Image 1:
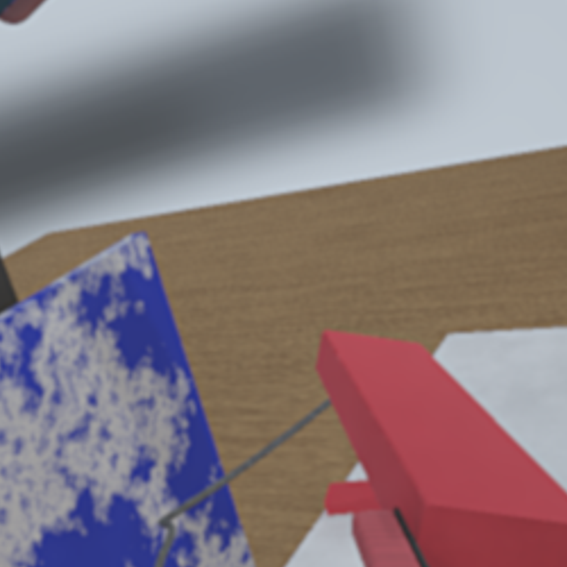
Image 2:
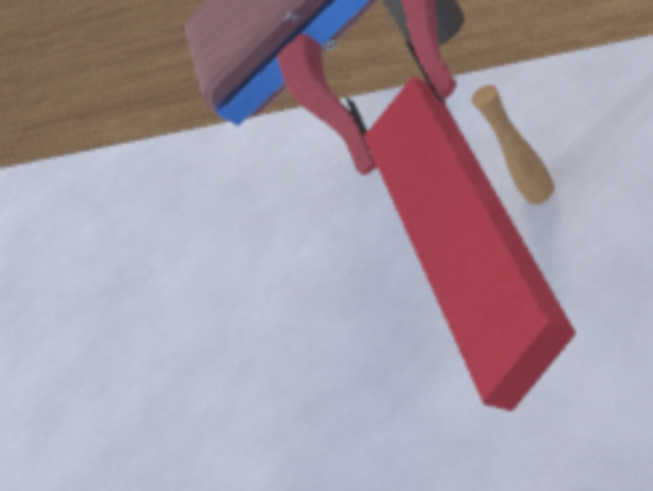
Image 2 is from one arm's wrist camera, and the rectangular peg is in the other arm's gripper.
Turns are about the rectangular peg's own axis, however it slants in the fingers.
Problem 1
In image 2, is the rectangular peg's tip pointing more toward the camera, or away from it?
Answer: toward
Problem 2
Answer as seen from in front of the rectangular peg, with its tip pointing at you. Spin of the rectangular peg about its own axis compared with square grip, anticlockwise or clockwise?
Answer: anticlockwise
